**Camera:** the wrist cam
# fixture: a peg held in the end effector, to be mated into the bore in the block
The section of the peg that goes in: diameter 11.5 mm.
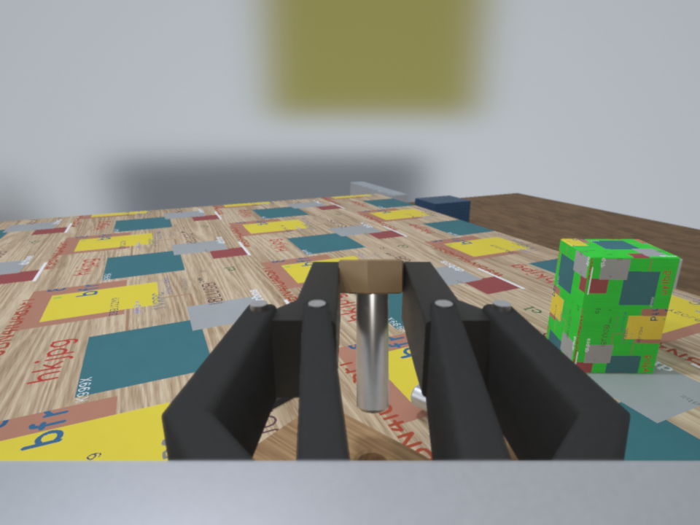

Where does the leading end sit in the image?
(372, 409)

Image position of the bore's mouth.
(372, 461)

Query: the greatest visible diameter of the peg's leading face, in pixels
25 px

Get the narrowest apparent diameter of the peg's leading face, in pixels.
8 px

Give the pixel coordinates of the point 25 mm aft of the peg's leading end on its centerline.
(372, 338)

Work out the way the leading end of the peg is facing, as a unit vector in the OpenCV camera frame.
[0.00, 1.00, -0.01]

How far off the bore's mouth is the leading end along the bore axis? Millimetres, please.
22.3 mm

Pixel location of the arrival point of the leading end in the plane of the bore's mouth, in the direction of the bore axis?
(371, 460)

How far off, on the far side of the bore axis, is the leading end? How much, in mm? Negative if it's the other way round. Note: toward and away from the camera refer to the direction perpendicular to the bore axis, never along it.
0.7

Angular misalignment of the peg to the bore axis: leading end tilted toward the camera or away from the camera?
toward

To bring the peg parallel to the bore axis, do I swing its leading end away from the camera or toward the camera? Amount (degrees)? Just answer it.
away, 19 deg

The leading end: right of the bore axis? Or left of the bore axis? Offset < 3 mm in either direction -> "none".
none
